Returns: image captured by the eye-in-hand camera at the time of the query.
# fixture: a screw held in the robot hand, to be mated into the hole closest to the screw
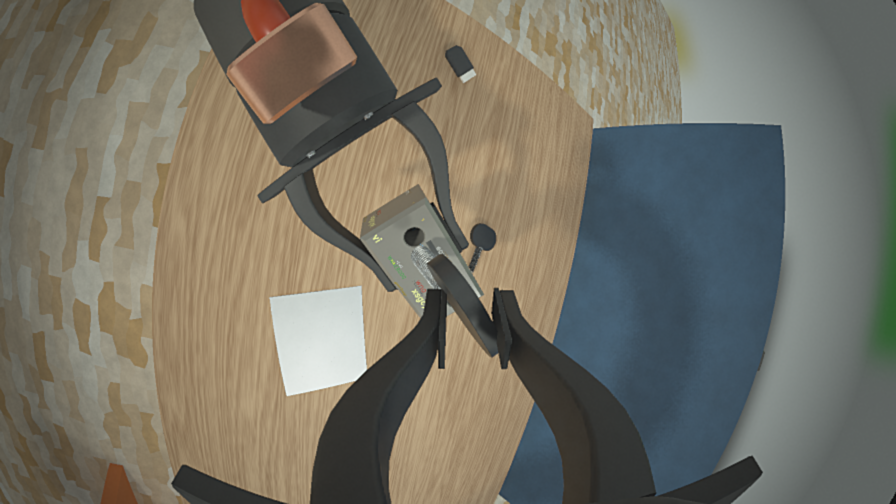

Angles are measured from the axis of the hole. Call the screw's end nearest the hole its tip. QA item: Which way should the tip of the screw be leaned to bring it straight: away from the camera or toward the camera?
The tip should be leaned 3° away from the camera.

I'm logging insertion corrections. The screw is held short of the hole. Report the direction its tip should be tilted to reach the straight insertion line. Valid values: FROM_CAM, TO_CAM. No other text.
FROM_CAM

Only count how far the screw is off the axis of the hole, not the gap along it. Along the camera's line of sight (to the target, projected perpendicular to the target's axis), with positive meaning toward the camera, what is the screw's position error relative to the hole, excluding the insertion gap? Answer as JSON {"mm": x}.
{"mm": -3.0}

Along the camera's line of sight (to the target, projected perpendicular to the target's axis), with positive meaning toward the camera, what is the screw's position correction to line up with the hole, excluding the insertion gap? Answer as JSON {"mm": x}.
{"mm": 3.0}

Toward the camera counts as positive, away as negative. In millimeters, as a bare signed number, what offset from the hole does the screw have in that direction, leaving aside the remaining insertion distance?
-3.0

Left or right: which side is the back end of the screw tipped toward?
Right

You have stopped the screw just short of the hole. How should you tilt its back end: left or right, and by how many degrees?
Left, 12°
